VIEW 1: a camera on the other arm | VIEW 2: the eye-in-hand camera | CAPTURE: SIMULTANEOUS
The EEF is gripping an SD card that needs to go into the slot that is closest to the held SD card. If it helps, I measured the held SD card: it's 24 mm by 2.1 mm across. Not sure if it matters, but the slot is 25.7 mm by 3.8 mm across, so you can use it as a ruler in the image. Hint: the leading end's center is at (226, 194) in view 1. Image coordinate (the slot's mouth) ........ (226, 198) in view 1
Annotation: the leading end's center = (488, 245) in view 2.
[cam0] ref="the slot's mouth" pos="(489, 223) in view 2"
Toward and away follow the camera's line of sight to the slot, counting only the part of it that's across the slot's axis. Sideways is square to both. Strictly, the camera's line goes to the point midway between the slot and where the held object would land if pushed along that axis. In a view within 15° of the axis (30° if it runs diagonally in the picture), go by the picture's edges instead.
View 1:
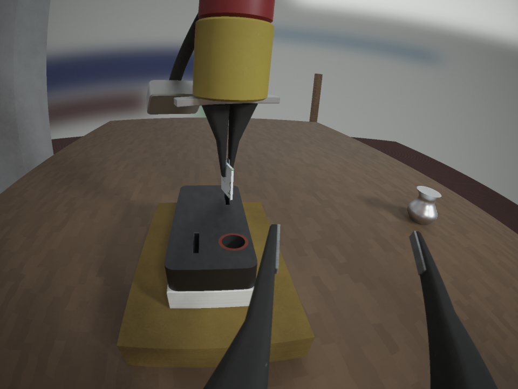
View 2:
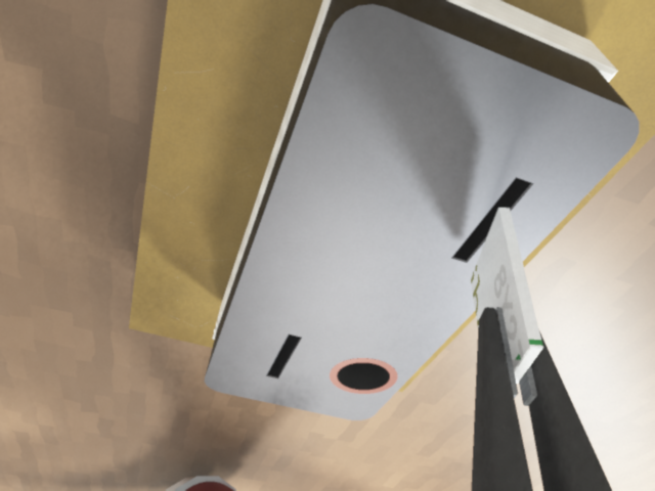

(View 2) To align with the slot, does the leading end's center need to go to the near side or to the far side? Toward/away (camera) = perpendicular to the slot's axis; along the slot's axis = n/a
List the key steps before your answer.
View 2: leading end at (488, 245), slot at (489, 223)
View 1: leading end at (226, 194), slot at (226, 198)
Let g be the gap along the axis, d the offset away from view 2's camera, and s the offset to the right in view 2
s ≈ -1.6 mm
In view 2 it looks 4.6 mm out along the axis: 0.69 g + 0.72 d + 0.01 s = 4.6
In view 1 it looks 4.5 mm out along the axis: 0.9 g - 0.29 d + 0.33 s = 4.5
Solving: g = 5.8 mm, d = 0.8 mm
So: near side
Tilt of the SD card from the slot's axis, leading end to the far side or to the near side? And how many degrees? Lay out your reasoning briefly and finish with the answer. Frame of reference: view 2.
If it were straight, the SD card would be seen about 46° from end-on
It's seen about 50° from end-on
Its tail end leans 50 - 46 = 4° to the far side, so its leading end points to the near side
So: near side, 4°
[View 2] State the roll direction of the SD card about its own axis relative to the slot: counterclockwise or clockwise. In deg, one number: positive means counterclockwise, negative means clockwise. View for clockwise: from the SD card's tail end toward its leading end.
19
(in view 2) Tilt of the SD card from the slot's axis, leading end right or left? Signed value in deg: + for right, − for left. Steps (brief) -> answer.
Leading end at (488, 245)
10 mm back along its center line: (494, 281)
If it were straight, that would be at (497, 279)
The difference has a component of 3.4 px left
At about 5.07 px/mm, that's 3.4 / 5.07 = 0.7 mm
Its tail end leans asin(0.7 / 10) = 4° that way, so its leading end points right
So: 4
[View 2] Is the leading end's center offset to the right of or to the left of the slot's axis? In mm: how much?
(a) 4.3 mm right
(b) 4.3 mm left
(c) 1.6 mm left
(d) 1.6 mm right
c
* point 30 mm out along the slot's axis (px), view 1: (227, 170)
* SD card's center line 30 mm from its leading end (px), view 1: (227, 165)
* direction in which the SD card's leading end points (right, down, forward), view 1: [-0.08, 0.86, 0.50]
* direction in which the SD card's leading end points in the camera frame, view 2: [0.08, -0.75, 0.65]
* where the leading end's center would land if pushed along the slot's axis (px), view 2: (483, 228)
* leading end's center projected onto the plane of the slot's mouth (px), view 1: (226, 199)
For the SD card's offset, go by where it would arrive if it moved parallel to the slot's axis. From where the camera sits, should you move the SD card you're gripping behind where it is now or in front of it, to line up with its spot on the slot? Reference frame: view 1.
Behind
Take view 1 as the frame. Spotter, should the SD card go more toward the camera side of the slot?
No
